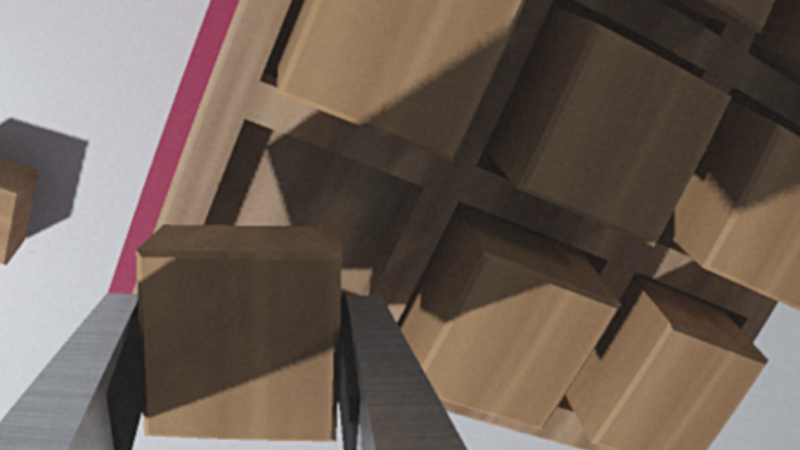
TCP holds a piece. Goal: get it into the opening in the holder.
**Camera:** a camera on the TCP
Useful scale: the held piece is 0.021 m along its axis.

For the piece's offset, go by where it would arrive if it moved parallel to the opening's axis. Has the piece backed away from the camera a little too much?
Yes
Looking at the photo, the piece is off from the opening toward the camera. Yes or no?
No
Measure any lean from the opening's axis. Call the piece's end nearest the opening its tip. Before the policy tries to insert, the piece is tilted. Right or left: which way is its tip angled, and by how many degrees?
Right, 2 degrees
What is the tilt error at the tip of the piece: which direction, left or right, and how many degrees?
Right, 2°
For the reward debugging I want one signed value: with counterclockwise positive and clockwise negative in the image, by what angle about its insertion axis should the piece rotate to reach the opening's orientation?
-21°
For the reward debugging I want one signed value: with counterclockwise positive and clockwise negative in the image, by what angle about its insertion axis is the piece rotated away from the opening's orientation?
21°
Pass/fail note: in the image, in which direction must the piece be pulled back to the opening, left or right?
Right
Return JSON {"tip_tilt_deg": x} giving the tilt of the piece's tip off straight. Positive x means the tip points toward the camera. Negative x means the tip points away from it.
{"tip_tilt_deg": -13}
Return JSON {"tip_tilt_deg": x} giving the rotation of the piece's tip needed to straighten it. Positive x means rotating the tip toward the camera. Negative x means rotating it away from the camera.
{"tip_tilt_deg": 13}
